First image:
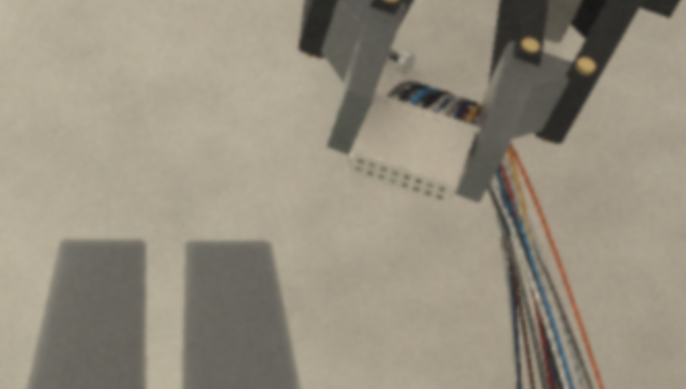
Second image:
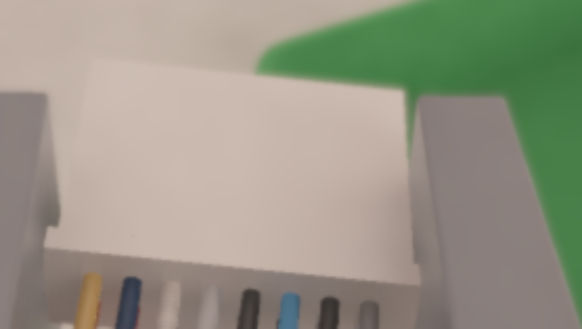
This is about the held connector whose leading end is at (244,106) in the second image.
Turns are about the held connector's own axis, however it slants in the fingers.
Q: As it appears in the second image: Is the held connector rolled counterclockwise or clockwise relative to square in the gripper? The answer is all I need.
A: clockwise
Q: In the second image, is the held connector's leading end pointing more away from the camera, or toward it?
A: away
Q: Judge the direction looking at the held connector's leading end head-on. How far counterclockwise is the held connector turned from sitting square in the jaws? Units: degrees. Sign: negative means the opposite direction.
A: 5
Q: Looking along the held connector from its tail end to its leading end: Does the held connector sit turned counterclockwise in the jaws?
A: no
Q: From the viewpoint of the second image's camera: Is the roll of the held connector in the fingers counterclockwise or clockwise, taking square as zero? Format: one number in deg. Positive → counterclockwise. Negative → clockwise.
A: -5
